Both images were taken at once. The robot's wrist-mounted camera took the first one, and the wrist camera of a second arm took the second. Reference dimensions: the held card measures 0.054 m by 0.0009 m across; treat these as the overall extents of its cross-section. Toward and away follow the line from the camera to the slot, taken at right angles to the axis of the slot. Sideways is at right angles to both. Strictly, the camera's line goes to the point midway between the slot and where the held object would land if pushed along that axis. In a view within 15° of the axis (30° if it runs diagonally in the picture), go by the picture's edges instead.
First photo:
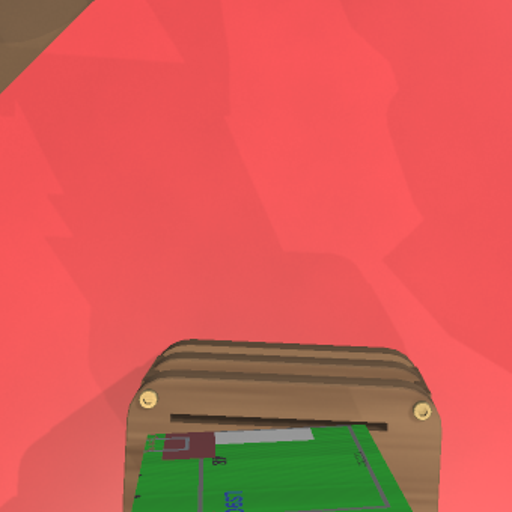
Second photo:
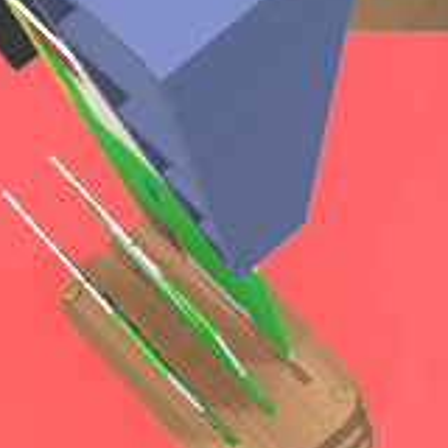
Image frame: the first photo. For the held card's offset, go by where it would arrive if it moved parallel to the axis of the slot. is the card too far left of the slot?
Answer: yes
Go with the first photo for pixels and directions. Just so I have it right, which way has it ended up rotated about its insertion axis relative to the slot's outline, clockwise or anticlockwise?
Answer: Anticlockwise
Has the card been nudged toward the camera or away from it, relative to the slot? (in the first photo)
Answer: Away from it
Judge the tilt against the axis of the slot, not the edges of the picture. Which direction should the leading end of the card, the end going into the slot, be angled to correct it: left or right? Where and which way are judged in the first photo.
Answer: right
